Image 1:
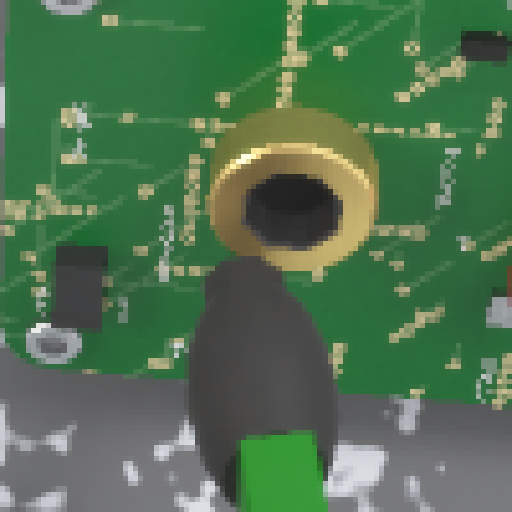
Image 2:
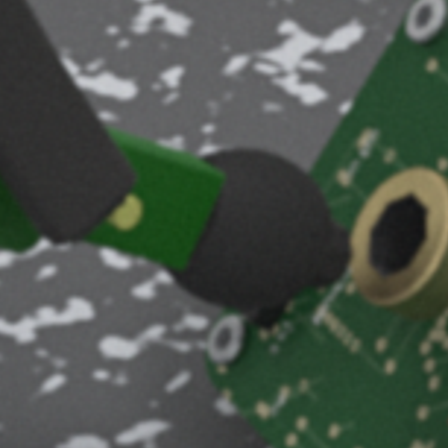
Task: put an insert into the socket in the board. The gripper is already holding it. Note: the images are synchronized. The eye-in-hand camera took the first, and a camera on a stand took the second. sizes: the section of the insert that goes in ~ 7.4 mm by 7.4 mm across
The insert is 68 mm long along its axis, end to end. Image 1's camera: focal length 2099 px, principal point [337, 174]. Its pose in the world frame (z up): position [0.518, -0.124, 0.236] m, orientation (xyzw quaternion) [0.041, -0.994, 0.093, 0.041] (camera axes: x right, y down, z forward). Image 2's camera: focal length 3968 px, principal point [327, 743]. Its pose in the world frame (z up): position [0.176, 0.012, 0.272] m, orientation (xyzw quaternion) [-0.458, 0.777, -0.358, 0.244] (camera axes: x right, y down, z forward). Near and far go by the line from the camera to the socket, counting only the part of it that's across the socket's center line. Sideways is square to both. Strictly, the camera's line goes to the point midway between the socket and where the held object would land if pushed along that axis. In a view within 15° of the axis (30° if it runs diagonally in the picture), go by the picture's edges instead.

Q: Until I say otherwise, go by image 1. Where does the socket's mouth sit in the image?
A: [292, 212]
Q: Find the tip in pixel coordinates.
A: [242, 283]
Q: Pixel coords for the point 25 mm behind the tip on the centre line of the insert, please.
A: [279, 497]
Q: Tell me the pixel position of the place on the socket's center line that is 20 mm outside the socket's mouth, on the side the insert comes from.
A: [288, 365]
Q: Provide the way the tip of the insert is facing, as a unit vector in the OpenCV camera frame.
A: [-0.16, -0.69, 0.71]
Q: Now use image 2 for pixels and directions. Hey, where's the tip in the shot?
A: [328, 255]
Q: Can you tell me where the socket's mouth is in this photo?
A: [397, 235]
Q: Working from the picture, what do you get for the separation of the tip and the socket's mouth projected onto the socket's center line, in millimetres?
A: 3.6 mm
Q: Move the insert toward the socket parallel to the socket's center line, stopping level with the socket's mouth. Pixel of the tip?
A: [351, 265]
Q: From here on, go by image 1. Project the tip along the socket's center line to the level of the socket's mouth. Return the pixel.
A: [243, 257]
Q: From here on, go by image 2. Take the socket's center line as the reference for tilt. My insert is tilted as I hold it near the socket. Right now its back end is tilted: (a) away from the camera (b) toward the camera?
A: b
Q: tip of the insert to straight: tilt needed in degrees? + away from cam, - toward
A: -9°
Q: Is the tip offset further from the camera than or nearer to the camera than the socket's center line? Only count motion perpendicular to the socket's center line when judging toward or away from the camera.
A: further
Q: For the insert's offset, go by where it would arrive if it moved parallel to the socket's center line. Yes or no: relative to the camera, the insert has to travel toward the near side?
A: Yes
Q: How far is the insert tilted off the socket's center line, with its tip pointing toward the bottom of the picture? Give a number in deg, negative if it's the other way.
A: -5
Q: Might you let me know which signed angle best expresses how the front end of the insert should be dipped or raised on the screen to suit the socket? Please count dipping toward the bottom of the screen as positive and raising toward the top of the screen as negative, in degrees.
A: +5°
